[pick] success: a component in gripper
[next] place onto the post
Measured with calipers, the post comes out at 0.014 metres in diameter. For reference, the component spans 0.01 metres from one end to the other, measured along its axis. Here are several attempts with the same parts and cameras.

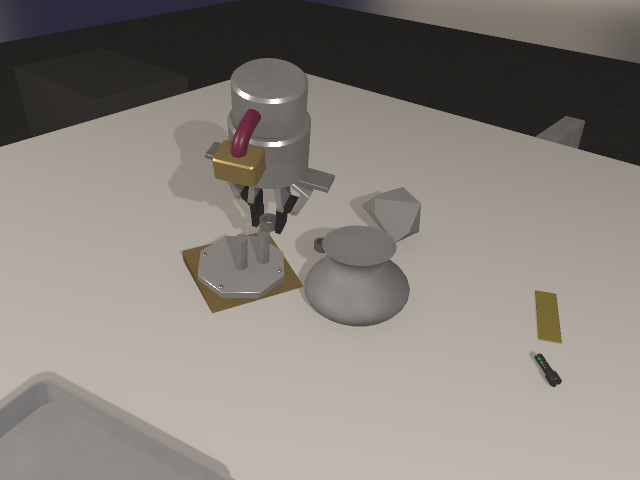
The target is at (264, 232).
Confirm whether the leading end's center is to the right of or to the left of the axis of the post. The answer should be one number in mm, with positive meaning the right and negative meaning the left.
5.0
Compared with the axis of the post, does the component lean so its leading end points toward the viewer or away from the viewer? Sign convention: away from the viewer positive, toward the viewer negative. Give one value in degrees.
0
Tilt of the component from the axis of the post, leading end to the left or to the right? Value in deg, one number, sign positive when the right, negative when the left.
0
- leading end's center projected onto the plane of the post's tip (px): (268, 231)
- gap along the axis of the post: 8.2 mm

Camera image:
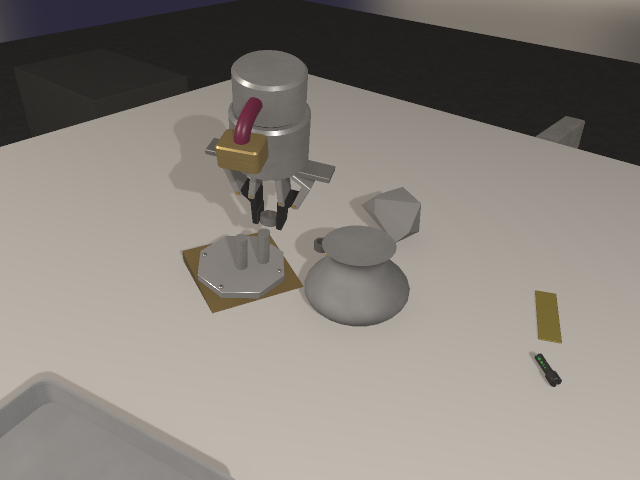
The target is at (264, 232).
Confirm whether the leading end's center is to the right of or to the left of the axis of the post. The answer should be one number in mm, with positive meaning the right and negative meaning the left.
5.4
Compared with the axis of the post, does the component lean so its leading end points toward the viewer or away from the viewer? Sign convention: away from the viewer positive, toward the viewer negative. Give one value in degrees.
-10
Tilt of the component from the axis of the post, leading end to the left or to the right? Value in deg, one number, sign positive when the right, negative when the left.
-4
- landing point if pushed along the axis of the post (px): (268, 230)
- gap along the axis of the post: 11.9 mm

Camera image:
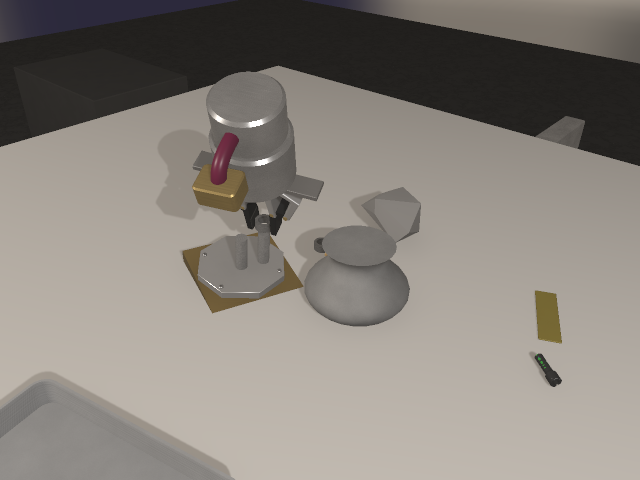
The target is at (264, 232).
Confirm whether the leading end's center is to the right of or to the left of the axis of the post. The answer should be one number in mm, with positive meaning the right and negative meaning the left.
0.0
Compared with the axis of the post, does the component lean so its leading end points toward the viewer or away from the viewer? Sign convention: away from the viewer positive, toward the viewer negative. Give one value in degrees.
0
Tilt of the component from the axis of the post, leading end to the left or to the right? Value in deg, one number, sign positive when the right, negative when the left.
0
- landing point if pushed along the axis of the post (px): (264, 232)
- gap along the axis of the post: 7.5 mm

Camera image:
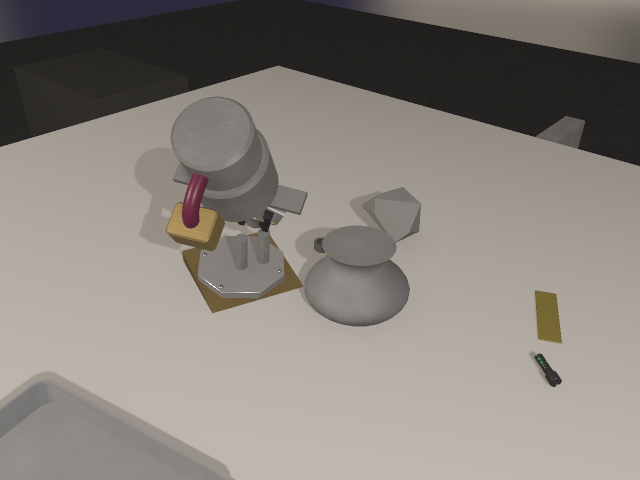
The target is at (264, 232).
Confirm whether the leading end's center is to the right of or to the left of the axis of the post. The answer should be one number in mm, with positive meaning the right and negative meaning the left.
-10.8
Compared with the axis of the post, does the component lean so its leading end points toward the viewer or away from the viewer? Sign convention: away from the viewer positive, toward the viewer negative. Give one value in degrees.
3
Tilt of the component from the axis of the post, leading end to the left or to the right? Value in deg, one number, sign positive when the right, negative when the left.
-10
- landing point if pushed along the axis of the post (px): (254, 234)
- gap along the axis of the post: 17.5 mm

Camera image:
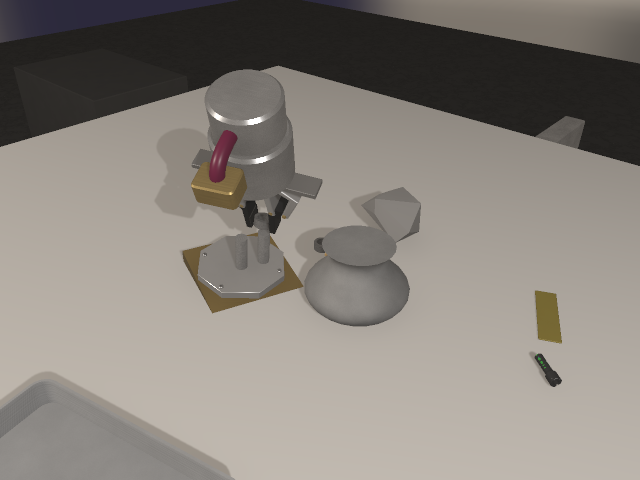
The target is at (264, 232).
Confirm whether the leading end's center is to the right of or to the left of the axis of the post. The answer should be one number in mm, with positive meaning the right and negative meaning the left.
-1.5
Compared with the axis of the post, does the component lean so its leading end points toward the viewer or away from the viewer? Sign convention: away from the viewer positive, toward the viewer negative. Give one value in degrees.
-7
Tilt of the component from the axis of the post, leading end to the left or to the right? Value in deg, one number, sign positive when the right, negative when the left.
-6
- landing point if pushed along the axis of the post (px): (262, 231)
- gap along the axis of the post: 9.1 mm

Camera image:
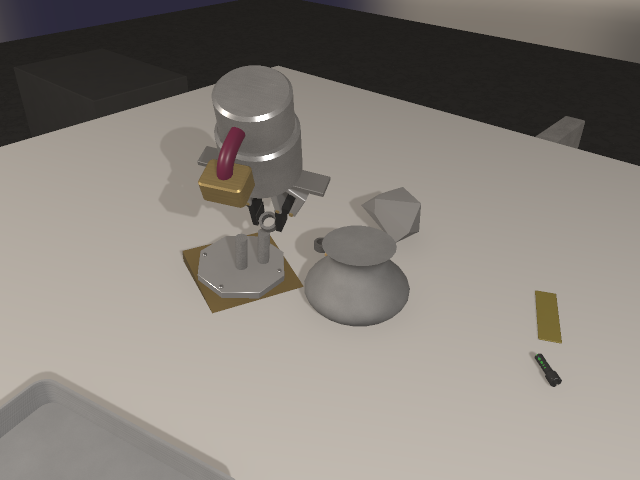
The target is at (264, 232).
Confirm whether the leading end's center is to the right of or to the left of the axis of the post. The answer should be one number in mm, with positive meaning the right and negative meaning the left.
6.0
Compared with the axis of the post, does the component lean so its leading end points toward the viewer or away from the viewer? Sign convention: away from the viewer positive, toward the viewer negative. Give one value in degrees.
31
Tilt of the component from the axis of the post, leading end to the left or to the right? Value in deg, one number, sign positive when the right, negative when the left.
11
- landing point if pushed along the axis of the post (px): (269, 233)
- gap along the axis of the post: 14.3 mm

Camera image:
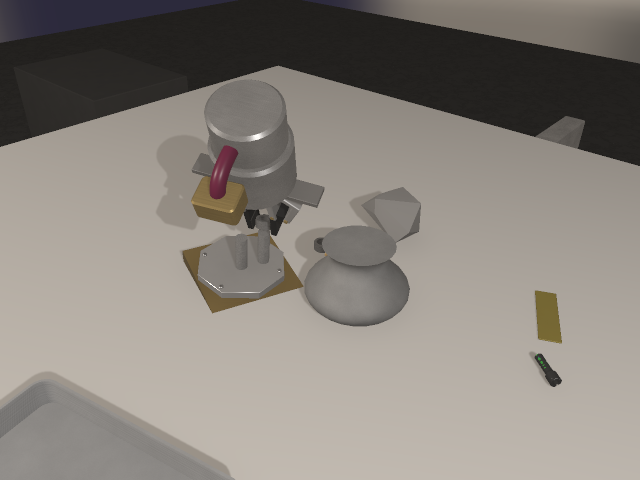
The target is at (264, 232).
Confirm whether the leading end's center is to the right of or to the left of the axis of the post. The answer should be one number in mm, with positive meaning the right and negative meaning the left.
0.9
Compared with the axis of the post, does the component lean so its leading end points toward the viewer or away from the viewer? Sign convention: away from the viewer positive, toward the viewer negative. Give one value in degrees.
-13
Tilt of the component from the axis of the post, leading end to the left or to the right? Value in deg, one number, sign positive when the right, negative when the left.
-1
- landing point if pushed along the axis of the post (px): (264, 233)
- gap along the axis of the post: 10.7 mm

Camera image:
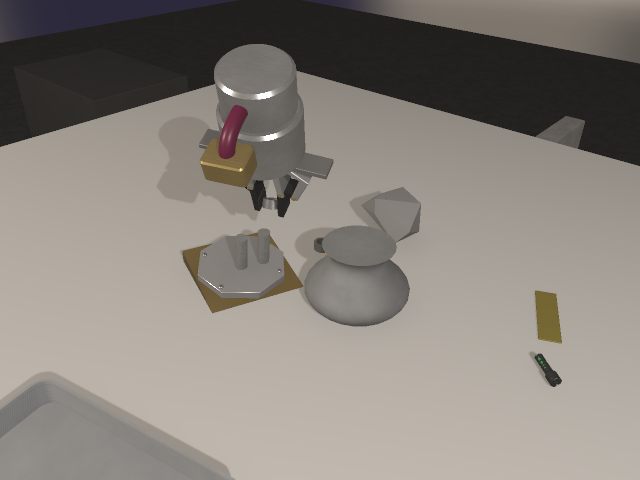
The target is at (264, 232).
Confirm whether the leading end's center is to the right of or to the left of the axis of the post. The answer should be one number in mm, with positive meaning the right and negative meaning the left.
7.8
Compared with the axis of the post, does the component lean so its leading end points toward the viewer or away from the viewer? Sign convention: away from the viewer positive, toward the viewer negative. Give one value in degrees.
-28
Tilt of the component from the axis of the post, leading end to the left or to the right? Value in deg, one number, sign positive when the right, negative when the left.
-3
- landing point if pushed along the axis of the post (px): (271, 231)
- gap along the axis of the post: 33.9 mm
